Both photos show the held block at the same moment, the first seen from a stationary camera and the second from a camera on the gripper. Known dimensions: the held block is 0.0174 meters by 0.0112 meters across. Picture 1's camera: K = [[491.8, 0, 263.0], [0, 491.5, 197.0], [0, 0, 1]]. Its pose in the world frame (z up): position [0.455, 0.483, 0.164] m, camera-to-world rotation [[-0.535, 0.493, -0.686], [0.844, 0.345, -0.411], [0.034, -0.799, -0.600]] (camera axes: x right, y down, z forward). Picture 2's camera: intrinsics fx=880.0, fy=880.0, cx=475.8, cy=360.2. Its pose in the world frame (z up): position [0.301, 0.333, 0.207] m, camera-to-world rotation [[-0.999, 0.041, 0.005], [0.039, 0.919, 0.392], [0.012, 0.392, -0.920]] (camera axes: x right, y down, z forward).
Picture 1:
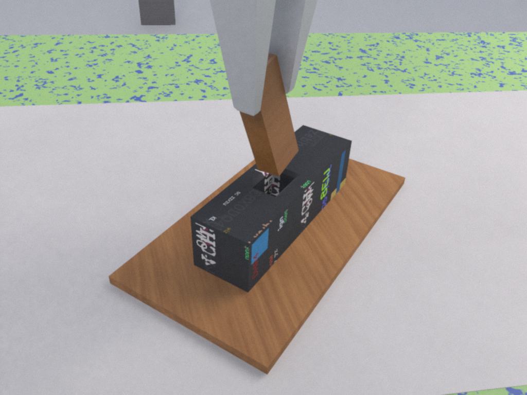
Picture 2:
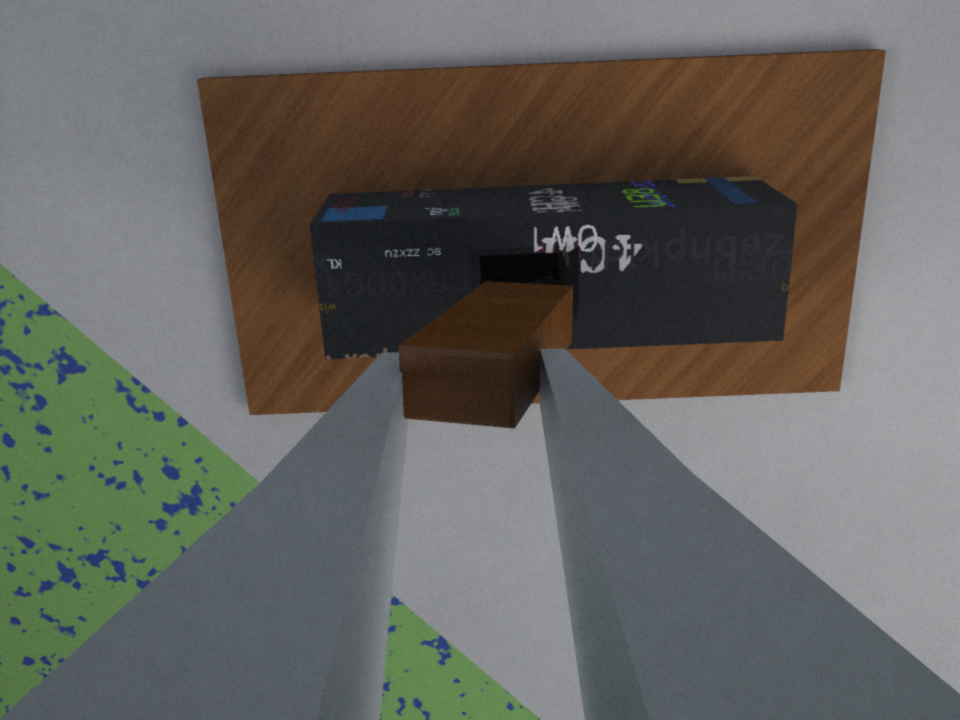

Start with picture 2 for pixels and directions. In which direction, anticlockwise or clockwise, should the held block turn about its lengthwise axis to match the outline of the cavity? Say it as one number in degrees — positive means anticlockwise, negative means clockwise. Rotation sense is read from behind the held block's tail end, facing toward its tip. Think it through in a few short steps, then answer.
Across its tip, its midline runs from (490, 308) to (569, 313)
Matched to the cavity, that would run from (490, 309) to (569, 312)
So it's rolled about 1° clockwise
Answer: 1

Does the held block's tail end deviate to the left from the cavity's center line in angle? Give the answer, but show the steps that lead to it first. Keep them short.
Tip at (529, 310)
50 mm back along its center line: (456, 386)
If it were straight, that would be at (552, 428)
The difference has a component of 85.2 px to the left
At about 6.91 px/mm, that's 85.2 / 6.91 = 12.3 mm
Its tail end leans asin(12.3 / 50) = 14° that way, so its tip points to the right
Answer: yes

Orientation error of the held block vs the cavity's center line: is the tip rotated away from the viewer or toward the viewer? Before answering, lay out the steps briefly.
Tip at (529, 310)
50 mm back along its center line: (456, 386)
If it were straight, that would be at (552, 428)
The difference has a component of 52.3 px toward the viewer
At about 6.22 px/mm, that's 52.3 / 6.22 = 8.4 mm
Its tail end leans asin(8.4 / 50) = 10° that way, so its tip points away from the viewer
Answer: away

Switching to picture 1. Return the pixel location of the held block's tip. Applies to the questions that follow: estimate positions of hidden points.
(278, 161)

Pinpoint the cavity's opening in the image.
(274, 179)

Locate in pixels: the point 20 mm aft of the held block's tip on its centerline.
(269, 127)

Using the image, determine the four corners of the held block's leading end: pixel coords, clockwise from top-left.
(278, 147), (296, 152), (278, 175), (260, 170)

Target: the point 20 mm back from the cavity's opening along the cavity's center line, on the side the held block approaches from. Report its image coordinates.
(276, 142)

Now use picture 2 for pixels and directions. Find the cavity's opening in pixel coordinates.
(525, 284)

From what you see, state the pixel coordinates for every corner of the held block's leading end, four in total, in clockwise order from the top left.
(490, 284), (570, 288), (568, 337), (490, 332)

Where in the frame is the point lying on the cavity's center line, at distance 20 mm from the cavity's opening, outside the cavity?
(532, 318)

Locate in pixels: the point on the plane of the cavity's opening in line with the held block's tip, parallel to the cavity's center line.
(525, 293)

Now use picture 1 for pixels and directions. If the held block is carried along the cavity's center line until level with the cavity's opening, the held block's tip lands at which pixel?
(277, 181)
